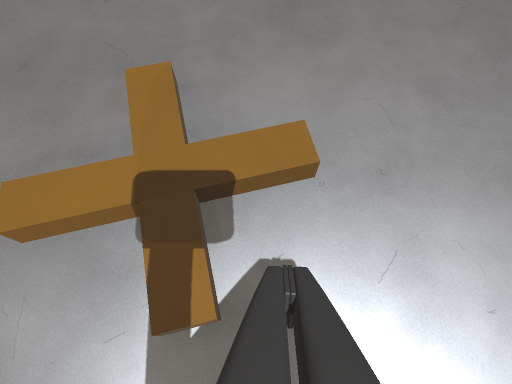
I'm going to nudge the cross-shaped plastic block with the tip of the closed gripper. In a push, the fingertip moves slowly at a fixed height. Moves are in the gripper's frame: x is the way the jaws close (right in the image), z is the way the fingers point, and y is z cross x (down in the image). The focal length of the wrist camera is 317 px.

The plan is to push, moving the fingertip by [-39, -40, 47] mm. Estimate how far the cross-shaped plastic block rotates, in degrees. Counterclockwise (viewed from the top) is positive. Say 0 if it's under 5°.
18
